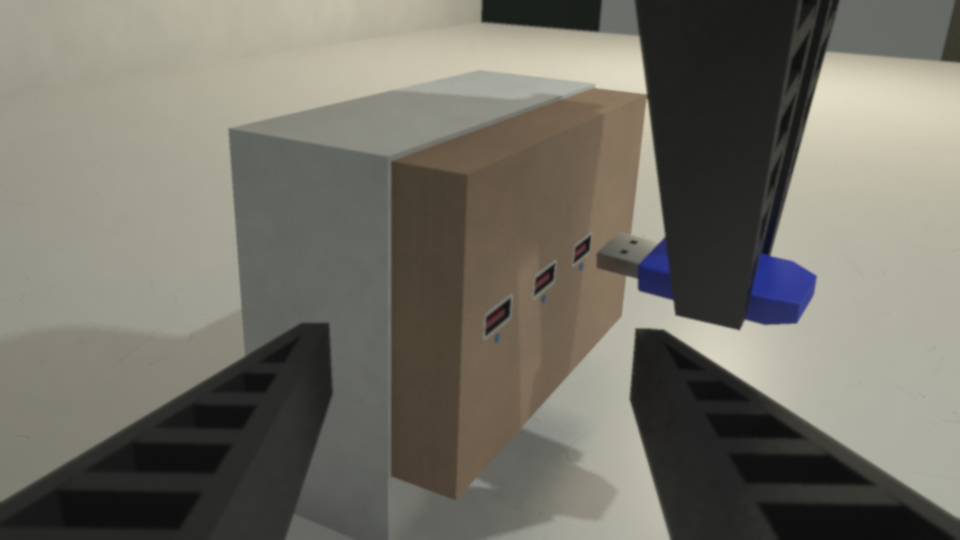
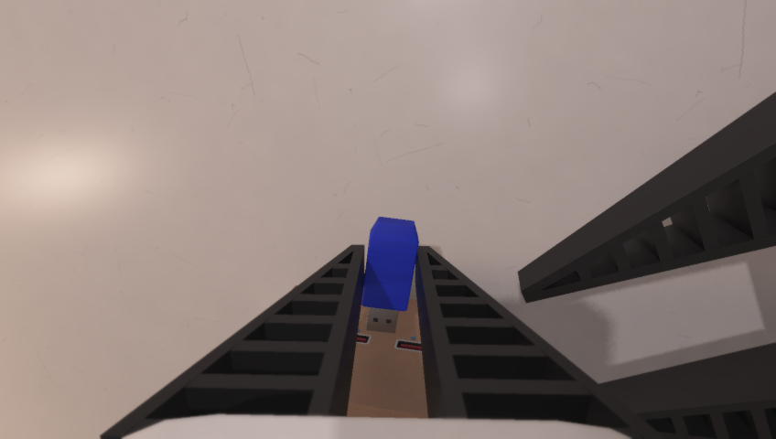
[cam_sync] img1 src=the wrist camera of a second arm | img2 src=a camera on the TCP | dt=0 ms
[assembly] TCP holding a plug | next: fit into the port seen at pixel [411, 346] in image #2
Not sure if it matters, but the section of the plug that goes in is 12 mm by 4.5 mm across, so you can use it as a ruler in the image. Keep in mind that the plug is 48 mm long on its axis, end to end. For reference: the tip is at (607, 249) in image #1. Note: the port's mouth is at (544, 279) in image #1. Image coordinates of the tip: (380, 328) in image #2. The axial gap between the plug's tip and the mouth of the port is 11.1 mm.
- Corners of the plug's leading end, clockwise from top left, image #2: (366, 323), (395, 327), (395, 333), (365, 330)
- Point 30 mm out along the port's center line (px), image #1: (665, 307)
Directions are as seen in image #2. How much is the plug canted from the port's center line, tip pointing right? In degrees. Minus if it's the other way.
-7
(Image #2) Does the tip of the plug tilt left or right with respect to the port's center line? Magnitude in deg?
7 degrees left
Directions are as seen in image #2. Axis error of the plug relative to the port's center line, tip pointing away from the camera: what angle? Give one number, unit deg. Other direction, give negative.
1
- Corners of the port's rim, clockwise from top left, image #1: (534, 278), (555, 262), (553, 280), (533, 297)
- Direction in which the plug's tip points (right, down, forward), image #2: [-0.13, 0.92, 0.36]
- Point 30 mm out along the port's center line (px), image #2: (413, 284)
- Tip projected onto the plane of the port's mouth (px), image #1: (565, 241)
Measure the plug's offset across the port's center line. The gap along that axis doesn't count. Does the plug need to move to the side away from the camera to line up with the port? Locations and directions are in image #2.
Yes
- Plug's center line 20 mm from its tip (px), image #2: (386, 286)
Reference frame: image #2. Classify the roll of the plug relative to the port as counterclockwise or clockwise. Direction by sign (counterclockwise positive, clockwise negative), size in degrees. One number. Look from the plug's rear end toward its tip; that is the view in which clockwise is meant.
11
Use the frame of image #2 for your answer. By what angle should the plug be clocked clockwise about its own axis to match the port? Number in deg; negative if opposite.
11
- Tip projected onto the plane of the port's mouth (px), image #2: (380, 351)
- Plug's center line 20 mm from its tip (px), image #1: (684, 269)
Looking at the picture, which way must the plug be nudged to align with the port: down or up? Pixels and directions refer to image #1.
Down
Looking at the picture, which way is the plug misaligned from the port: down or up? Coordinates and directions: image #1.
Up
